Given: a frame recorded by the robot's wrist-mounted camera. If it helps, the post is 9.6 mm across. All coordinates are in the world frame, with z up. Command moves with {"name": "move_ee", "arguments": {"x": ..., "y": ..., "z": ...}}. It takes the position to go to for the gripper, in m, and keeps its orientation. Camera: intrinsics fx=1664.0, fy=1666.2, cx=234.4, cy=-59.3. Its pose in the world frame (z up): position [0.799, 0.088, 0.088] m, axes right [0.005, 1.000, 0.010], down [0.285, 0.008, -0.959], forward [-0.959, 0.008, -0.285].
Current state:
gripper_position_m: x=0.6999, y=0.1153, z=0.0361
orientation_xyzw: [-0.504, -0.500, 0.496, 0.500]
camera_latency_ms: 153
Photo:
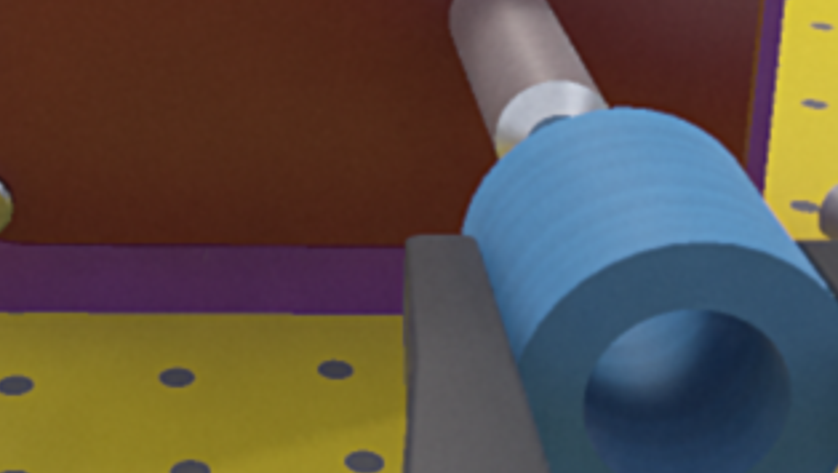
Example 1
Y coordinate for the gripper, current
0.1153 m

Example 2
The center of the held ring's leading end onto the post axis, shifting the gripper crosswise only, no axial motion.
{"name": "move_ee", "arguments": {"x": 0.6999, "y": 0.1153, "z": 0.0357}}
